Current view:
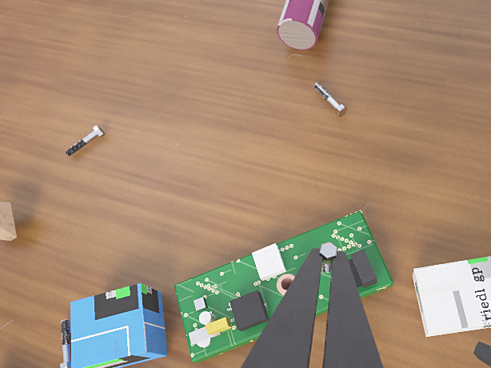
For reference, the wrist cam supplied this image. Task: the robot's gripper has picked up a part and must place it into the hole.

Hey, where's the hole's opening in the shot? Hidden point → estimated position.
(287, 283)
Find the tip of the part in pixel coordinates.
(326, 268)
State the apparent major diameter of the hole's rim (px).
13 px
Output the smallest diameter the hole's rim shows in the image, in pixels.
12 px
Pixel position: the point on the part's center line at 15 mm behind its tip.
(328, 254)
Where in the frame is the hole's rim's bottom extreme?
(287, 290)
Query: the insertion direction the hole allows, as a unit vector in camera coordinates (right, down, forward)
[0.17, 0.35, 0.92]
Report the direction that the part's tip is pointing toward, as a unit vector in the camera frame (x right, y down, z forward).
[0.02, 0.37, 0.93]
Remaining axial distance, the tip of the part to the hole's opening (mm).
3 mm
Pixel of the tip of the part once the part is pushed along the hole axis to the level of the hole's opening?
(327, 271)
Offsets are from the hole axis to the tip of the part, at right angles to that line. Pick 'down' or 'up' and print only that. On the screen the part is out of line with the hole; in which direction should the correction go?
down
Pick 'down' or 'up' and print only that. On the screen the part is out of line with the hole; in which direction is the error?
up
